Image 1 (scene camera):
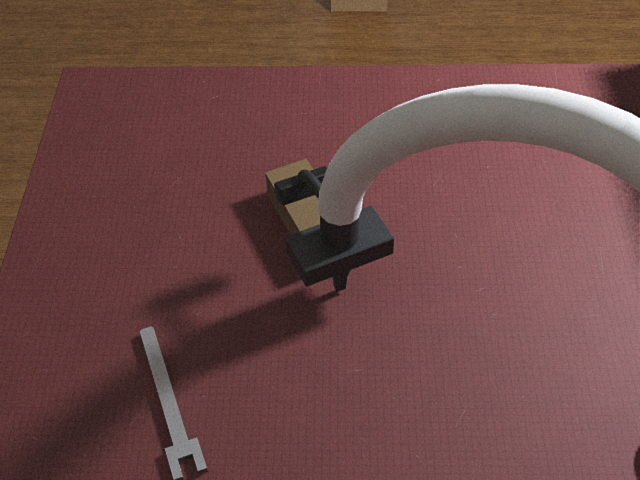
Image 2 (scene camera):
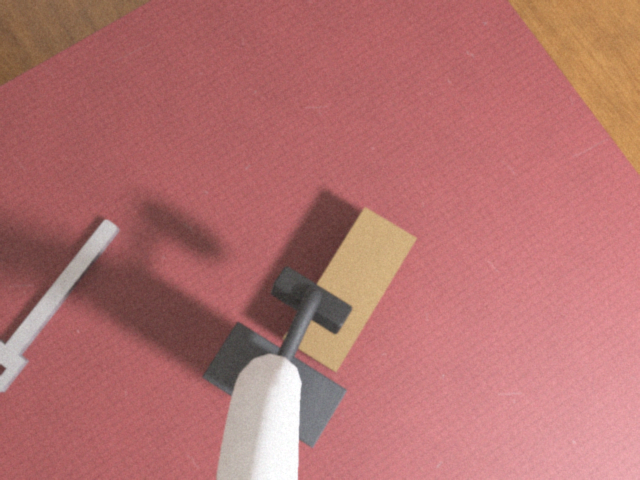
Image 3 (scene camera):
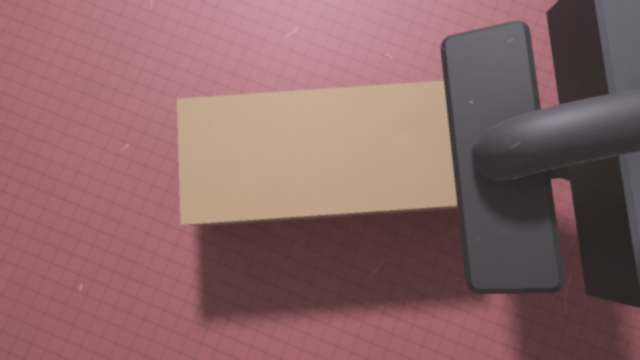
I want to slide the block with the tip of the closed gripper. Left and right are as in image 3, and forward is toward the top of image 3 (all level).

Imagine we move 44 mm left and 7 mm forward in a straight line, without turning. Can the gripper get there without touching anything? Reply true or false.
false
